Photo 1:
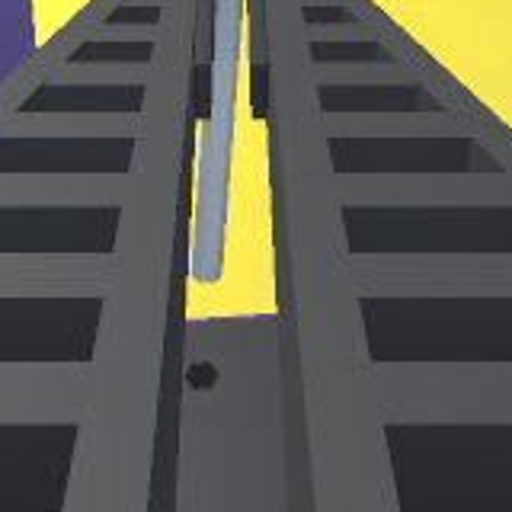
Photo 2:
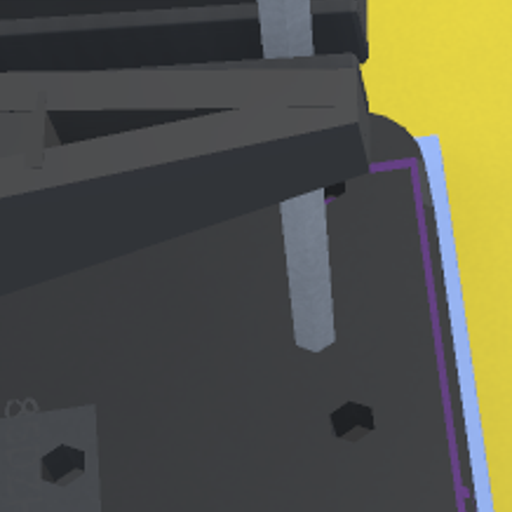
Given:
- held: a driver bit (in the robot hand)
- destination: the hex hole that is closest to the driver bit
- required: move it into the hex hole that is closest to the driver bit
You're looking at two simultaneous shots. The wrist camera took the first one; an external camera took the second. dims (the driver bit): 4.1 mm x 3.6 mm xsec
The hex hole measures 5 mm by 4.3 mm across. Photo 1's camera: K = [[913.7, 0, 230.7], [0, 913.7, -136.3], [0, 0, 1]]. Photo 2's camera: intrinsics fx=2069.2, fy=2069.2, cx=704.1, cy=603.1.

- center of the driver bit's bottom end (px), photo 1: (206, 276)
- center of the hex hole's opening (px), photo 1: (201, 375)
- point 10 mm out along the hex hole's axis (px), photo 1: (200, 318)
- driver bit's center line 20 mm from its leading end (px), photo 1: (217, 135)
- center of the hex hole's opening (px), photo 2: (351, 421)
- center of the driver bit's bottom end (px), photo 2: (314, 334)
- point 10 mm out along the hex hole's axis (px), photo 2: (335, 369)
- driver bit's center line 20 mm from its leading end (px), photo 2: (303, 219)
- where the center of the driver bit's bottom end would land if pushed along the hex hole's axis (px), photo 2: (345, 429)
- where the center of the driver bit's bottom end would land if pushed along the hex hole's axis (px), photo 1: (207, 380)
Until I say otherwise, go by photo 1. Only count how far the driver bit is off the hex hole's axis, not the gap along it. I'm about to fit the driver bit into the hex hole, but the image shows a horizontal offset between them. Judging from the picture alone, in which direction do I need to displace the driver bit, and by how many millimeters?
Left, 1 mm.
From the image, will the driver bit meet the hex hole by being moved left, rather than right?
Yes
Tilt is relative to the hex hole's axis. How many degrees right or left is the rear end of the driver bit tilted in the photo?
4° right.
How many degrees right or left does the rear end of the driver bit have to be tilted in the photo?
4° left.
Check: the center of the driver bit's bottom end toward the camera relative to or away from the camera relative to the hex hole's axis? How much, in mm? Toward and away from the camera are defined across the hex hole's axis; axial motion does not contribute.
1 mm toward
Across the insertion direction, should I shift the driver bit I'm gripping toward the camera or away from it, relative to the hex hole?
I should shift it away from the camera.
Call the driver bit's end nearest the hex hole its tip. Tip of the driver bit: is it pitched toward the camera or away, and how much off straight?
Toward, 7°
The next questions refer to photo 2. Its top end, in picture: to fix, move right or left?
left
